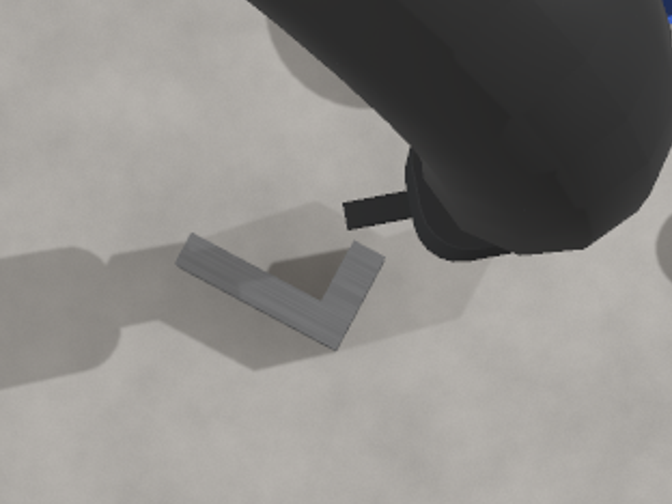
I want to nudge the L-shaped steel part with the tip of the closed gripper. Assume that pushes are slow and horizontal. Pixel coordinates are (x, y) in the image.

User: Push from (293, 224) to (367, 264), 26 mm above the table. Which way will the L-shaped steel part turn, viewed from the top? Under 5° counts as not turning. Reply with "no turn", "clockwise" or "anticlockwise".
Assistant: clockwise
